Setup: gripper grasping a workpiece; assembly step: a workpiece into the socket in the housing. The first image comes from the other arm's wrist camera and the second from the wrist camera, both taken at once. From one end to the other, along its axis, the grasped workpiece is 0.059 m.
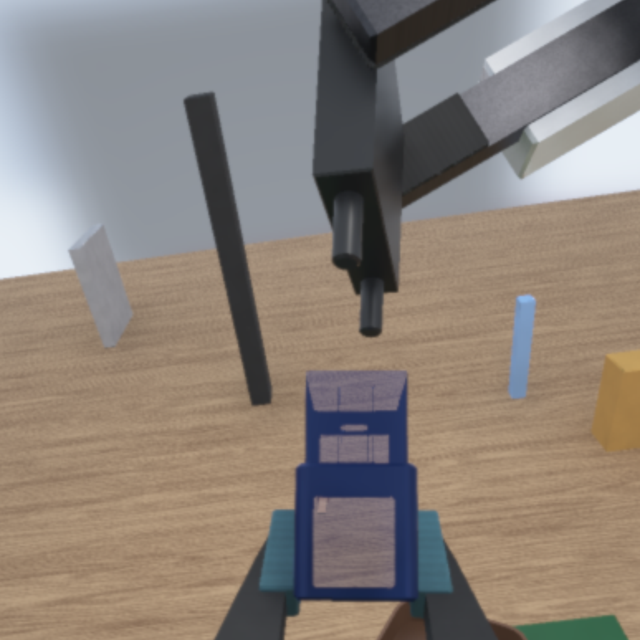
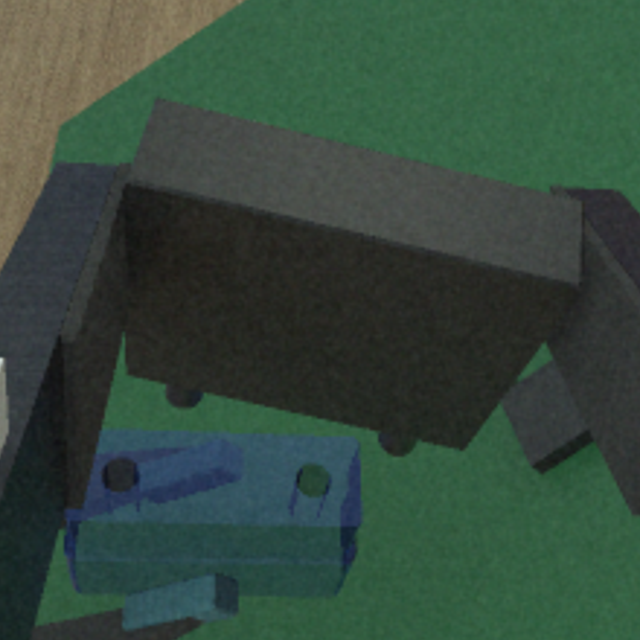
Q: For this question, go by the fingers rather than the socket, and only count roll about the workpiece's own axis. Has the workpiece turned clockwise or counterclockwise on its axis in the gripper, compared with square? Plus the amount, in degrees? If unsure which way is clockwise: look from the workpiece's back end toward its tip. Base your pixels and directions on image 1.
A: Clockwise, 11°
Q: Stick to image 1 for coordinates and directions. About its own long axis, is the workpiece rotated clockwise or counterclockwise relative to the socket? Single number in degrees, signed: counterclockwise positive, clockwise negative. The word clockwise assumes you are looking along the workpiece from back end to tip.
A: -10
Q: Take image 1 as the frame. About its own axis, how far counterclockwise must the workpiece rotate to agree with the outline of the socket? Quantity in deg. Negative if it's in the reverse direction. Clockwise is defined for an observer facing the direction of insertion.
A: 10
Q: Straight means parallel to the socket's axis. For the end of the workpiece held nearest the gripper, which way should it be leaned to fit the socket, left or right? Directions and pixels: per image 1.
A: left
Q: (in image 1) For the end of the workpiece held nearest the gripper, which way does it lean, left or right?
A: right
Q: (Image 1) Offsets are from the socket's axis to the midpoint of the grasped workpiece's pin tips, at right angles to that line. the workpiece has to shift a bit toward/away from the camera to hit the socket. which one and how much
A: toward, 9.8 mm
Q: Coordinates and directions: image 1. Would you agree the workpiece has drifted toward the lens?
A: No
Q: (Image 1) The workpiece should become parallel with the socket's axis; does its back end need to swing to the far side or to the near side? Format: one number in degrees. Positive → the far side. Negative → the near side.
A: -2
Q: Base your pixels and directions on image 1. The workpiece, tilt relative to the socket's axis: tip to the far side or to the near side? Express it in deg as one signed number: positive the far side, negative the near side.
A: -2
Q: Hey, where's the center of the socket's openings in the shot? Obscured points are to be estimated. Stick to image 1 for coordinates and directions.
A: [355, 409]
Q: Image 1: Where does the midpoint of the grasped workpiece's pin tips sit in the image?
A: [359, 303]
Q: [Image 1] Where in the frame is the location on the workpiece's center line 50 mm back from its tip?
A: [368, 97]
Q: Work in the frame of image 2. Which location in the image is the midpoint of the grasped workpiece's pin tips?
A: [290, 417]
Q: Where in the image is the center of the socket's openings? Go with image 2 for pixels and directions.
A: [218, 476]
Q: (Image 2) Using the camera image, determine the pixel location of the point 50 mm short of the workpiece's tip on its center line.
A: [351, 236]
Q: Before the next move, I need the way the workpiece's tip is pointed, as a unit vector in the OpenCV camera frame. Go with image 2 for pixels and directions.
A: [-0.18, 0.54, 0.82]
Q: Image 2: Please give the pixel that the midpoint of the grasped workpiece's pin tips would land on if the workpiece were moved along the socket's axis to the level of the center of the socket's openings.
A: [275, 484]
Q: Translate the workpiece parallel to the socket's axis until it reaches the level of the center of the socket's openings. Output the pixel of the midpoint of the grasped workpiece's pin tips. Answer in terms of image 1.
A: [359, 421]
